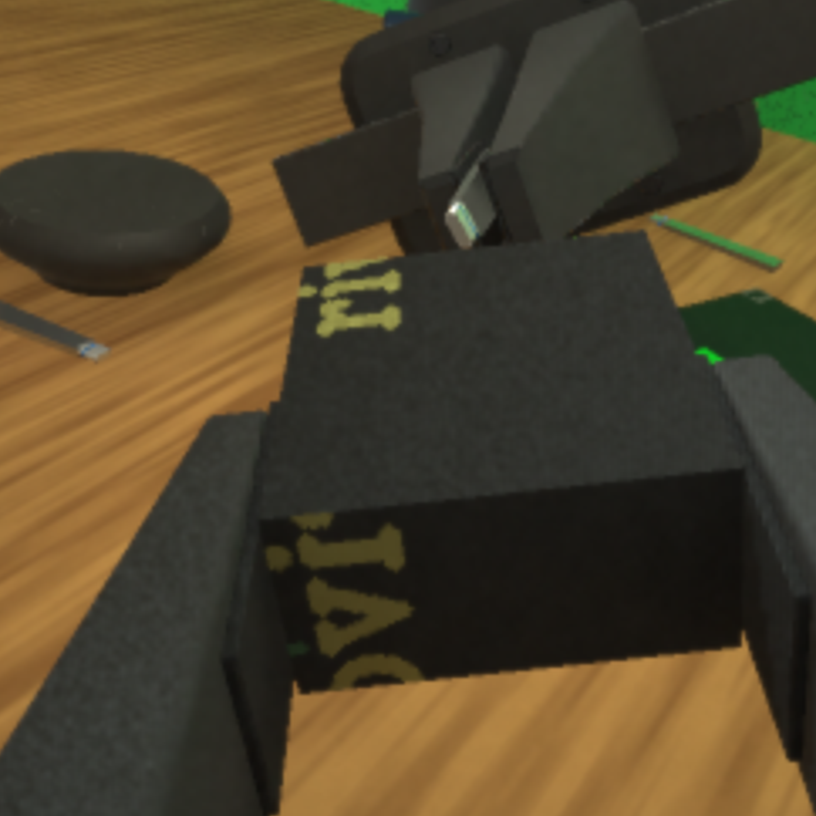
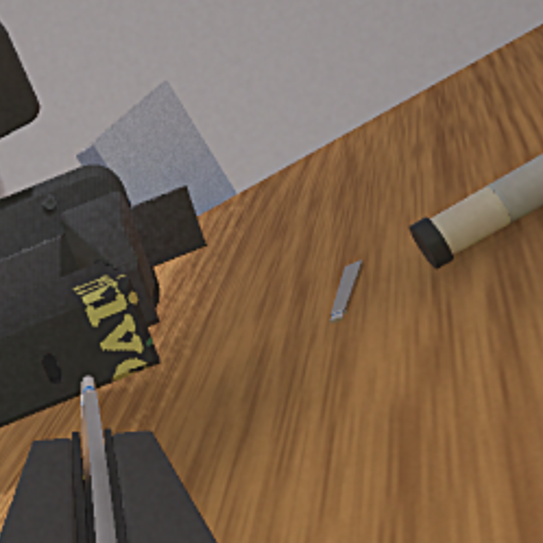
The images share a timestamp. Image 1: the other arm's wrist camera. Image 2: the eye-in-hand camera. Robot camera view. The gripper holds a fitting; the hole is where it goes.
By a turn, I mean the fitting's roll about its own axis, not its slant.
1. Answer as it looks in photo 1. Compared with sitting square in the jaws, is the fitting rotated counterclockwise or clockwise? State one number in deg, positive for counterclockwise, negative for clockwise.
+9

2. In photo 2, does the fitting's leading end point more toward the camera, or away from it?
away

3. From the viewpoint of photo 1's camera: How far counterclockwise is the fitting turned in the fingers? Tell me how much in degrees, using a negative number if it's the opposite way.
+9

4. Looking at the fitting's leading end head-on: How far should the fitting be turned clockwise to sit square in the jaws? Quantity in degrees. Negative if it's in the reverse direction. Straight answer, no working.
+9
